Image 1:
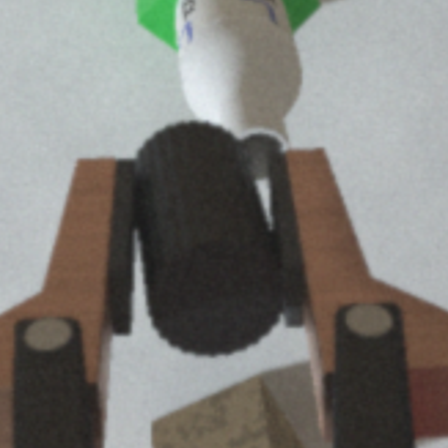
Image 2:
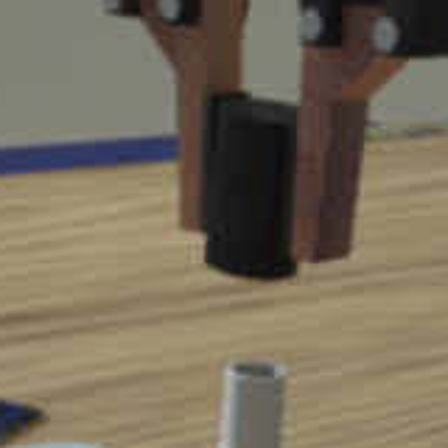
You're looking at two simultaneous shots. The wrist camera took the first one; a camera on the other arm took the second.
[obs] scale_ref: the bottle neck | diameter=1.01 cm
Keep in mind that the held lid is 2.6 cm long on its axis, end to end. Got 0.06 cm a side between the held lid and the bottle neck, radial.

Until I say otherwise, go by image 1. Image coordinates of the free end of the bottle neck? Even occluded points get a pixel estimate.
[258, 156]
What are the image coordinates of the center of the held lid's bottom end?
[190, 172]
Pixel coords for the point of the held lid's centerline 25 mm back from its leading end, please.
[216, 293]
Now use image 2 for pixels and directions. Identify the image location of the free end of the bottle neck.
[256, 369]
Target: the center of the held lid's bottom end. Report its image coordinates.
[250, 265]
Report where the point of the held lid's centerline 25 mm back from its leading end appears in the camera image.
[269, 116]
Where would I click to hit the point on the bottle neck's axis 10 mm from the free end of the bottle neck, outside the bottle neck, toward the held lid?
[261, 311]
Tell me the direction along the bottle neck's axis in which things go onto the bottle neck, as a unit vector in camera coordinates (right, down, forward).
[-0.08, 0.89, 0.45]
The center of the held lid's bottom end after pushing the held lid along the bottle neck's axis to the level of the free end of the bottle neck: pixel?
[245, 345]
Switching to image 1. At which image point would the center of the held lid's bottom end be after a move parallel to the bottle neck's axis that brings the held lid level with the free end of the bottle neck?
[184, 117]
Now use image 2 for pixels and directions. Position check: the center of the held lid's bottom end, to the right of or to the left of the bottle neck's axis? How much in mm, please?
Left, 2 mm
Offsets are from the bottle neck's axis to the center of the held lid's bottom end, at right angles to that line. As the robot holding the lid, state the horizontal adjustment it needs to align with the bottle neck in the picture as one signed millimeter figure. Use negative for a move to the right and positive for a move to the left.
-2 mm
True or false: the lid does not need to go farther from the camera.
True
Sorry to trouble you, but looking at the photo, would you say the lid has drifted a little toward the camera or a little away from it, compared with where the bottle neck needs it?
away
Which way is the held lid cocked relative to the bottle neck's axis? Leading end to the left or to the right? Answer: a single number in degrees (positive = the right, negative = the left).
-3
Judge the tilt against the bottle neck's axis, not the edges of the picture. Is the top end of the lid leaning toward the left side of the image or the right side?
Right side
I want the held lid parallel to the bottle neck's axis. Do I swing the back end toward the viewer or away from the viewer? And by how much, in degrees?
Away, 2 degrees
